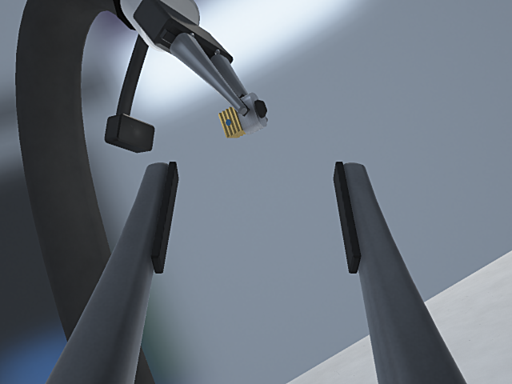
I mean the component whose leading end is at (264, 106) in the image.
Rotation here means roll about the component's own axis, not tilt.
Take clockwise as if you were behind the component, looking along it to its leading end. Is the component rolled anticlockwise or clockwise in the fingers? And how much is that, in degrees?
Clockwise, 19°
